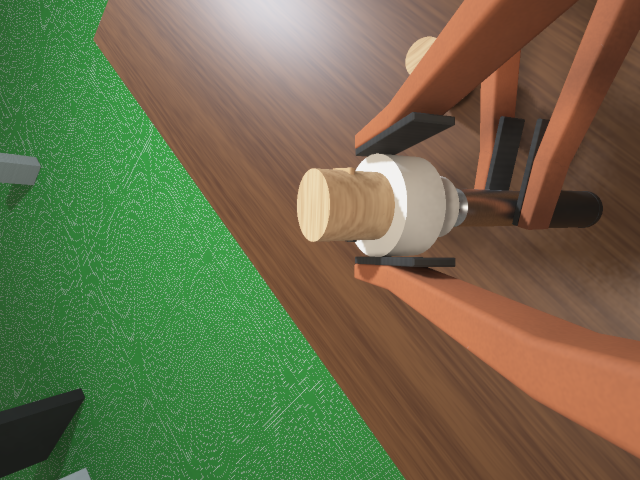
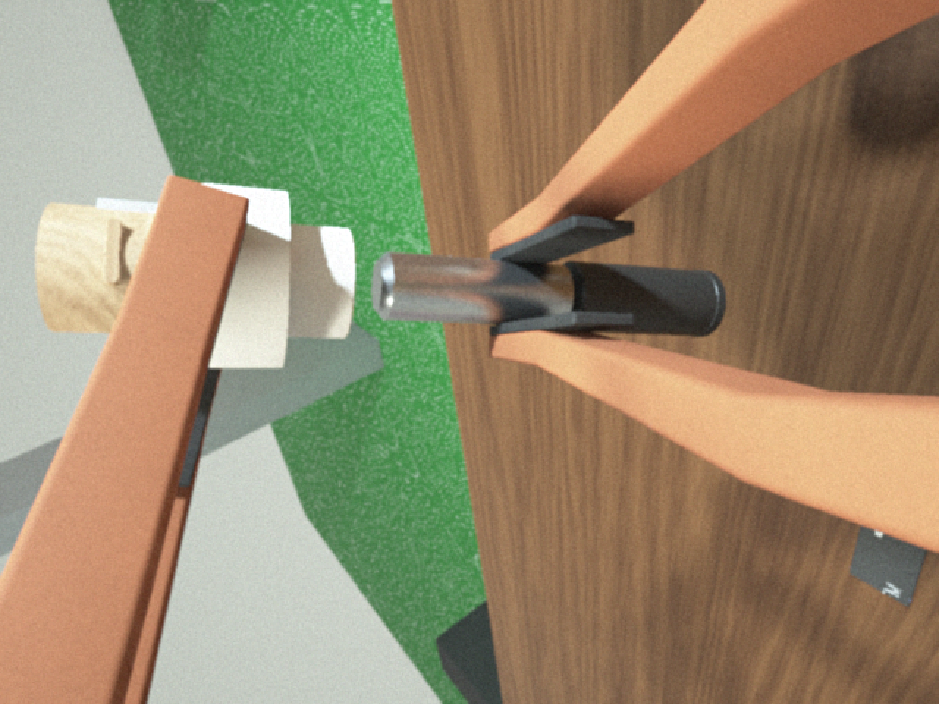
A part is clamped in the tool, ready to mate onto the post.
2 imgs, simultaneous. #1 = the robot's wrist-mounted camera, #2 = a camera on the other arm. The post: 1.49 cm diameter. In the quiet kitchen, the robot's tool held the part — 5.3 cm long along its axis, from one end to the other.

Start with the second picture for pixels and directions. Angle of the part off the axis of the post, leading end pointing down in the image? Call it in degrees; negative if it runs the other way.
0

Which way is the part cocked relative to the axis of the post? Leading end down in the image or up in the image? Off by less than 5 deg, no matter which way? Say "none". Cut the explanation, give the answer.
none

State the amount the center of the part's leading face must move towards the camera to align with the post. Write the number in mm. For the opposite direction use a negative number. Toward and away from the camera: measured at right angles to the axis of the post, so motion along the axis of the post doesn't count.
-0.3
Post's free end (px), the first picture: [449, 207]
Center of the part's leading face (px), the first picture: [436, 206]
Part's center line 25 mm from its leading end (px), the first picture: [382, 206]
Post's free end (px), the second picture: [376, 285]
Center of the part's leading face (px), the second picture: [346, 284]
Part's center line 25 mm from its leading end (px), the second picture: [219, 277]
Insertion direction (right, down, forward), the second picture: [0.94, 0.02, 0.35]
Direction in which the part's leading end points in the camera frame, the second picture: [0.94, 0.02, 0.35]
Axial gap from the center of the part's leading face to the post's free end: 6.5 mm
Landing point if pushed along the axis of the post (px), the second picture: [376, 285]
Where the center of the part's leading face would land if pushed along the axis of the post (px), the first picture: [449, 207]

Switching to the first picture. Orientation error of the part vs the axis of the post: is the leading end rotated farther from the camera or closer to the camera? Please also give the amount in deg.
0 deg
